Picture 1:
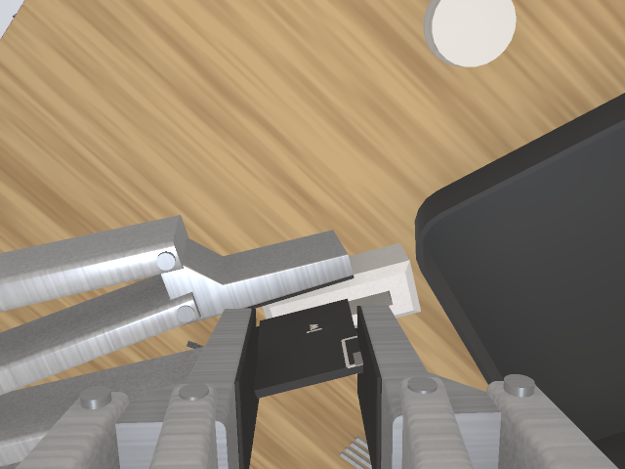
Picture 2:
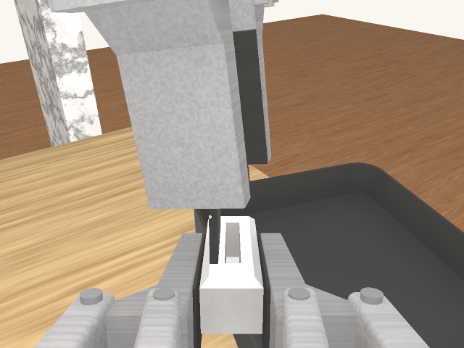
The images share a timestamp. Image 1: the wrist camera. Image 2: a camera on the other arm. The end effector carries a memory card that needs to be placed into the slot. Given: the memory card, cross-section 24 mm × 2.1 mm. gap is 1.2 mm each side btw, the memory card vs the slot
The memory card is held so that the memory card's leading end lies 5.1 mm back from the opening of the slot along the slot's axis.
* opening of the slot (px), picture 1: (344, 309)
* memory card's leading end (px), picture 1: (304, 312)
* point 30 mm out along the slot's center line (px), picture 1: (358, 369)
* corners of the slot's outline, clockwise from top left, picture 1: (296, 314), (389, 290), (392, 304), (300, 328)
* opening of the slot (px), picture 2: (232, 240)
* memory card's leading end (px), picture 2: (215, 241)
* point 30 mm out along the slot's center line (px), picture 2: (232, 143)
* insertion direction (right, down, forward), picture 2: [0.00, 0.95, 0.31]
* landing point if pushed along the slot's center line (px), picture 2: (216, 258)
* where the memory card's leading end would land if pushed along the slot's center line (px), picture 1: (303, 304)
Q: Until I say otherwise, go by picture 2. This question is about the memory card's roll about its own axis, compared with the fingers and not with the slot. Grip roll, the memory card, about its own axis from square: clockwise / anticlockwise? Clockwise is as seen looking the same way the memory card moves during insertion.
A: anticlockwise
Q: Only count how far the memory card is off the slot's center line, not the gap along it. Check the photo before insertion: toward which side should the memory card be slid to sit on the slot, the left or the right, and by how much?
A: The right, 4.8 mm
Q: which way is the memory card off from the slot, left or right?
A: left
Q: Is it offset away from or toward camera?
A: Toward
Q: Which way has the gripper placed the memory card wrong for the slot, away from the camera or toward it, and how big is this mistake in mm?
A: Toward the camera, 10.3 mm.
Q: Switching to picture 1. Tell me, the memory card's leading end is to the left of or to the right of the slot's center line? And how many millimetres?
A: 10.9 mm left
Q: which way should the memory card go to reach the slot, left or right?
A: right
